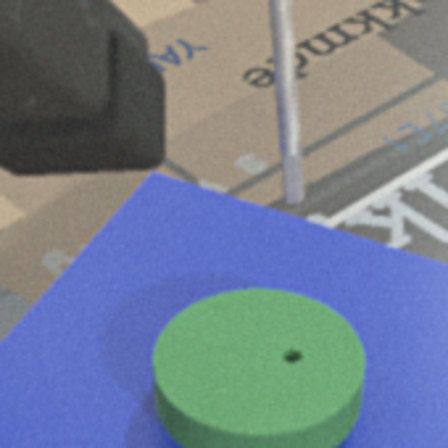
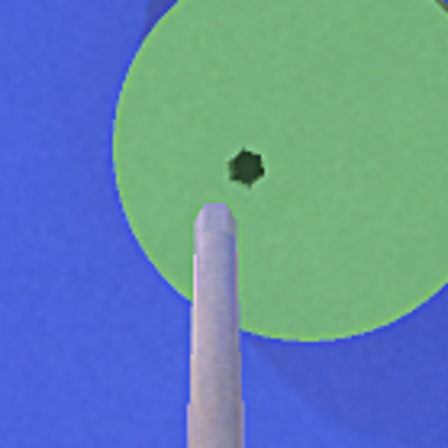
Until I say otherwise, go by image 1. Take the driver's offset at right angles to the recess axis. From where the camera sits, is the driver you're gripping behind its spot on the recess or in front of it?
In front

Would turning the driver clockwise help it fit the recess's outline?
Yes.

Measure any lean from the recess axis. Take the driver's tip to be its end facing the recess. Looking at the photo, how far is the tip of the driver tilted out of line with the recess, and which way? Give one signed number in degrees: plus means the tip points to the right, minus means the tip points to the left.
5°

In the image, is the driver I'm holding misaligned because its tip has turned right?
Yes

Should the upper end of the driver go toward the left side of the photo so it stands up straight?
No

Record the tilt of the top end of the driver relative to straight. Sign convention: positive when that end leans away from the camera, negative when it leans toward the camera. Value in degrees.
4°

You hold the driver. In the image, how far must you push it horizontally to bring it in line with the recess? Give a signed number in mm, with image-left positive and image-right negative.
-1 mm

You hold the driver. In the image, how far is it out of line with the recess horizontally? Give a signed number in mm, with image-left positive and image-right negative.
+1 mm

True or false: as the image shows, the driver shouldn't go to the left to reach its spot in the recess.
True
